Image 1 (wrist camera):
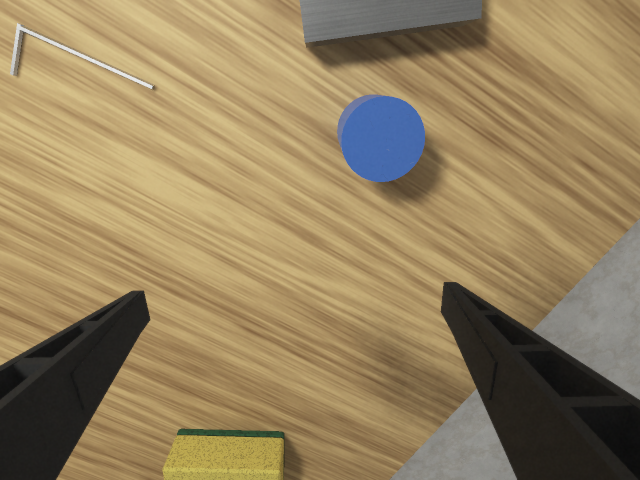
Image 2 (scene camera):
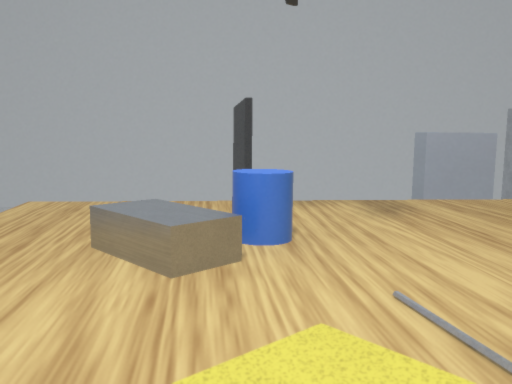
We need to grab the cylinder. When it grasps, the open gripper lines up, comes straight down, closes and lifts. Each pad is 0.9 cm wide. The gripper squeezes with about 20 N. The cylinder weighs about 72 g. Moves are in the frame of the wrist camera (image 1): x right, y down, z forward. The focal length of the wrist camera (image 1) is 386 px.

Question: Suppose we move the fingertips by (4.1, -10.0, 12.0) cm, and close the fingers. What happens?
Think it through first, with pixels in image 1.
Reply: Open fingertips: (310, 96) and (446, 92)
Their height above the table: 2.4 cm
Way in: clear.
The fingers overlap it by 2.7 cm from their tips.
They only catch its edge, so the first finger pushes it aside.
Answer: A finger catches its edge, and pushes it aside.

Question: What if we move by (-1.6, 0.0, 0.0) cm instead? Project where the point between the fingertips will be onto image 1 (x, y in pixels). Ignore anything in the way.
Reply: (235, 301)

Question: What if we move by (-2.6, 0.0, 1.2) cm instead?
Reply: (211, 294)

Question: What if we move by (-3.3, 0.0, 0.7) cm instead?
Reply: (181, 297)

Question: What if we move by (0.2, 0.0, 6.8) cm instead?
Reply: (309, 276)
